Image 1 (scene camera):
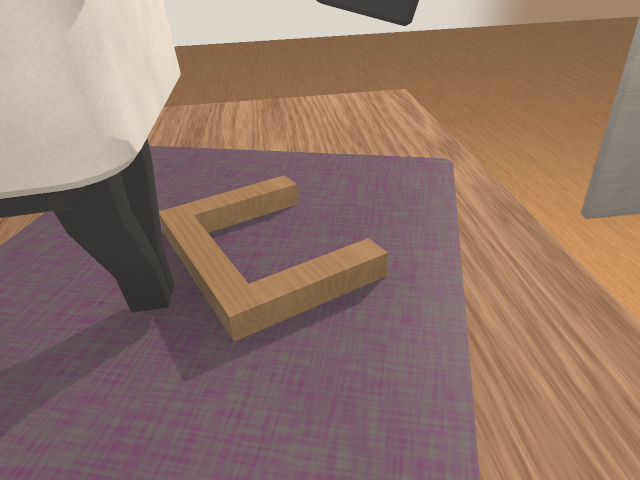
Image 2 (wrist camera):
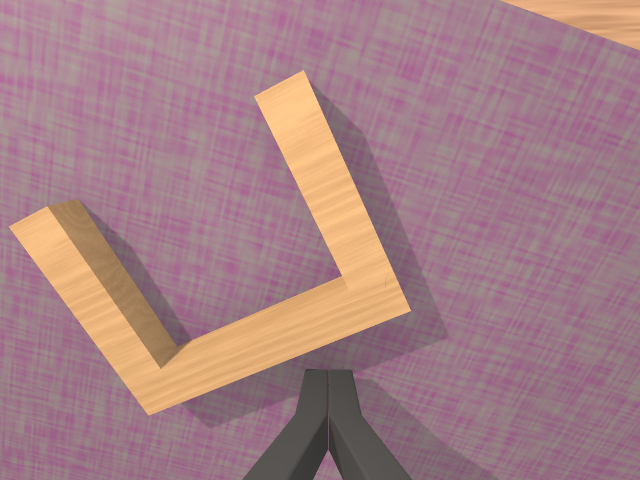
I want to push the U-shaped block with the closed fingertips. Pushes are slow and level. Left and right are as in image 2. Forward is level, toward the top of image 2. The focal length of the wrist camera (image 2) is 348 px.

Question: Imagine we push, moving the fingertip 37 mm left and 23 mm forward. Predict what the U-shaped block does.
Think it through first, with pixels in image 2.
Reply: The push goes from (328, 387) to (234, 335).
In image 2, it goes mostly left.
The center of mass is at (235, 287).
The push's line passes below the center of mass.
Pushing left, below the center of mass, turns it clockwise.
Answer: It slides, and turns clockwise by about 15° (seen from above).

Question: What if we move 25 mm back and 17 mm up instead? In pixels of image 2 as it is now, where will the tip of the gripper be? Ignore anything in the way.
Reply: (327, 471)

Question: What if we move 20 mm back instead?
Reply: (328, 427)

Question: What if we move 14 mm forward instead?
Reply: (328, 357)
